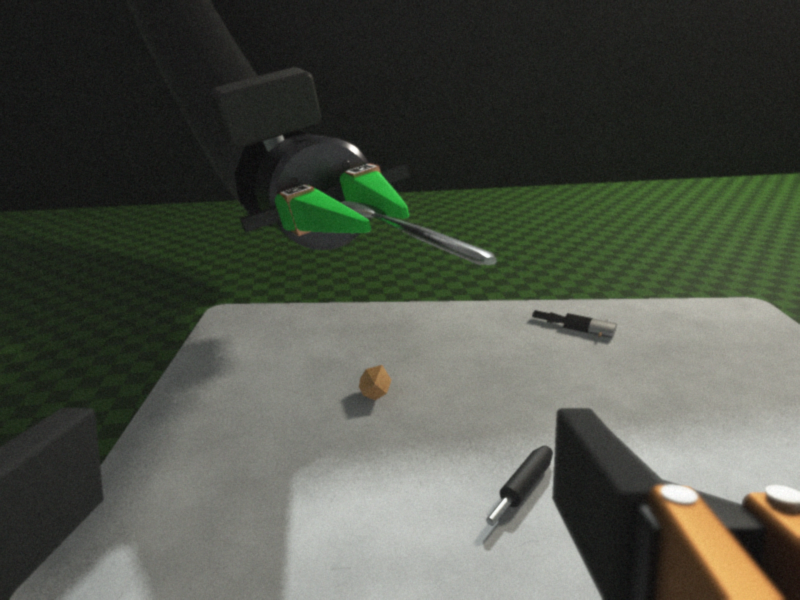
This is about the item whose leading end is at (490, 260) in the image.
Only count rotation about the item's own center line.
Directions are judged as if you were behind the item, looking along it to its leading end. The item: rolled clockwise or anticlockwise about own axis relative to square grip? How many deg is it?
anticlockwise, 23°
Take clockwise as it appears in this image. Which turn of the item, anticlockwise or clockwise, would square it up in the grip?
anticlockwise
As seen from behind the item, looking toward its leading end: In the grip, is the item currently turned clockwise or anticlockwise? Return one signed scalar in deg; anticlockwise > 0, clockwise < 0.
+23
